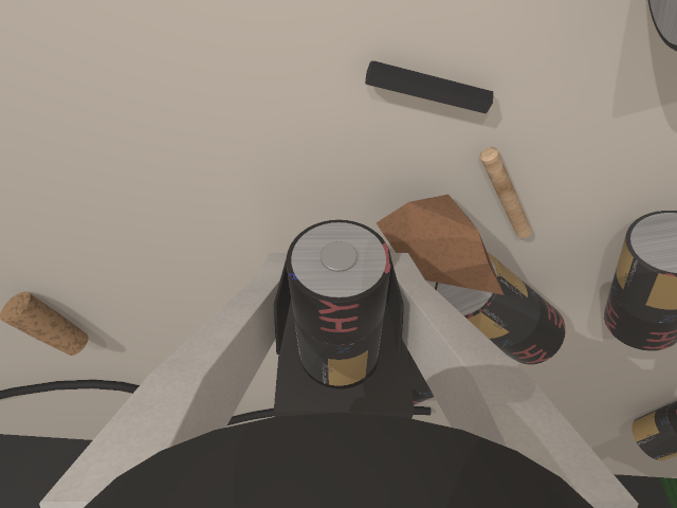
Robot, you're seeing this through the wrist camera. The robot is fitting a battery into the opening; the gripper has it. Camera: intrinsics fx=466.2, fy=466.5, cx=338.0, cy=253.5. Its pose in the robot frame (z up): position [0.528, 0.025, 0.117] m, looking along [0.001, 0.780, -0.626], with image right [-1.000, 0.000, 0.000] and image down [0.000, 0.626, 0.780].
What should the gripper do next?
It's lined up and straight, so push it straight in.
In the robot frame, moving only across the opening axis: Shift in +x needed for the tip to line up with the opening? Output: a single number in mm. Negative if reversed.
-0.5
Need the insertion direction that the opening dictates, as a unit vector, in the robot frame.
[0.00, 1.00, 0.00]
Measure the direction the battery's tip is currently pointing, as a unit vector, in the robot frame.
[0.00, 1.00, 0.00]
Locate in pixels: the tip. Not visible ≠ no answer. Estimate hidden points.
[338, 348]
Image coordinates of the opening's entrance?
[339, 349]
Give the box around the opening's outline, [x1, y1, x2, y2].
[299, 314, 380, 388]
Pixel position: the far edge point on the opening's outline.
[340, 314]
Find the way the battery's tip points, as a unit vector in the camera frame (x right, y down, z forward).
[0.00, 0.62, 0.78]
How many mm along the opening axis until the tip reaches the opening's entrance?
1.3 mm
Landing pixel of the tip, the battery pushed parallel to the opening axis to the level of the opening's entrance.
[338, 349]
